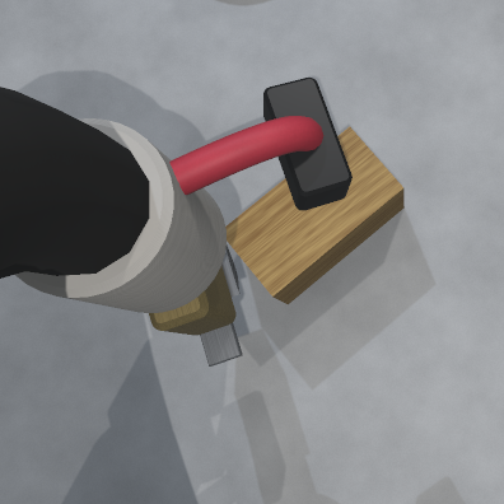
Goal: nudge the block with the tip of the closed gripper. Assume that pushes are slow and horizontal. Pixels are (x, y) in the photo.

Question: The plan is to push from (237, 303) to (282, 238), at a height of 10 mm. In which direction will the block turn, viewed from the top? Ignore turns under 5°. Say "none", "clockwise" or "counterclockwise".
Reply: clockwise
